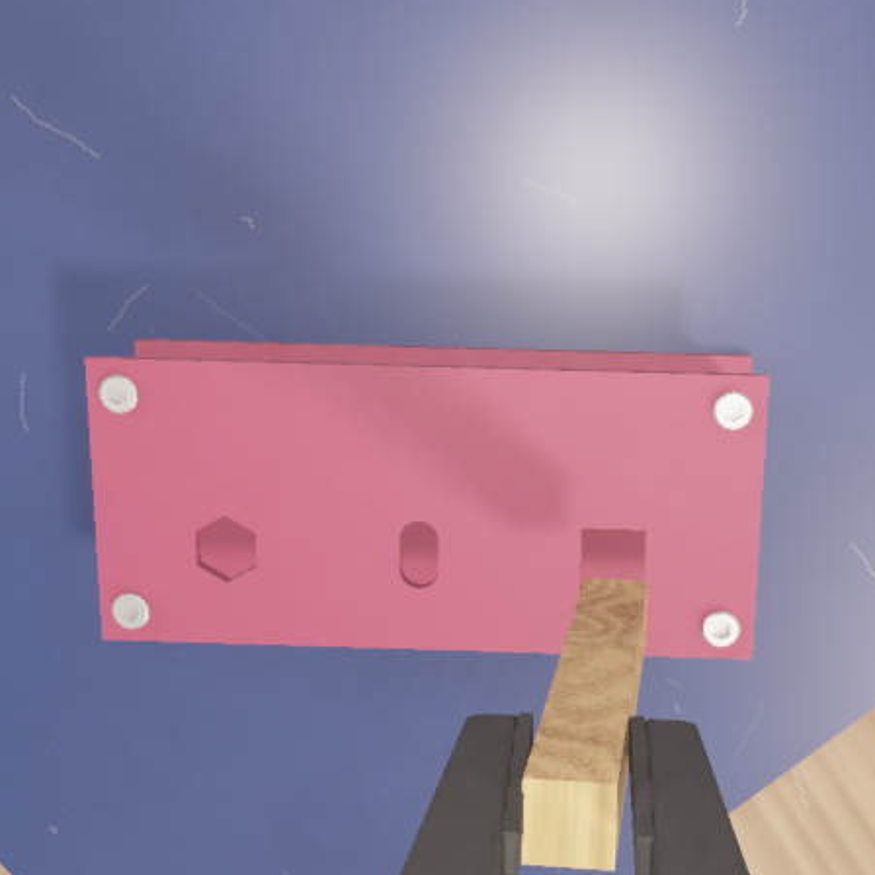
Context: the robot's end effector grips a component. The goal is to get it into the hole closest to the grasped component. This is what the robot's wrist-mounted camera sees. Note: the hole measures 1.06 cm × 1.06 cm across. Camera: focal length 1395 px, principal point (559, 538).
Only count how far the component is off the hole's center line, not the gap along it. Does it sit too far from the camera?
Yes.
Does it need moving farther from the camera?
No.
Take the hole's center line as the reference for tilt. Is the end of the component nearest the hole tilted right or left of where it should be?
right
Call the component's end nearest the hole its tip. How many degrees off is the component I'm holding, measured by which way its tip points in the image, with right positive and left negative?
4°
